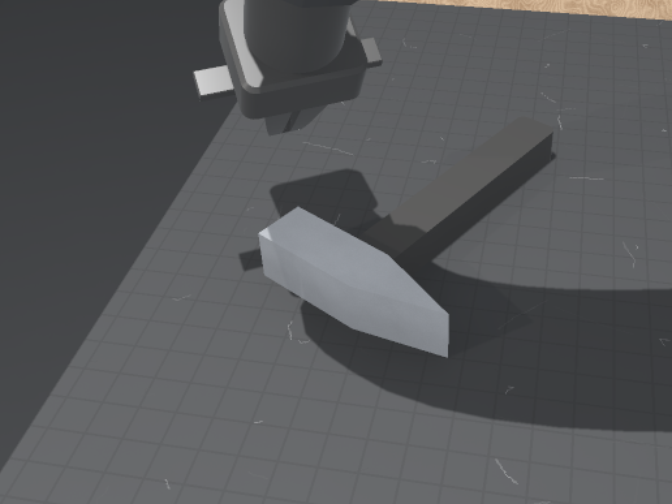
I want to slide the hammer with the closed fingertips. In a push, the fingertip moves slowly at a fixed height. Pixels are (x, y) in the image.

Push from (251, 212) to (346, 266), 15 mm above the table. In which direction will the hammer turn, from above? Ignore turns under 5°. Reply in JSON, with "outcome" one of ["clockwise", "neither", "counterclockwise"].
{"outcome": "neither"}
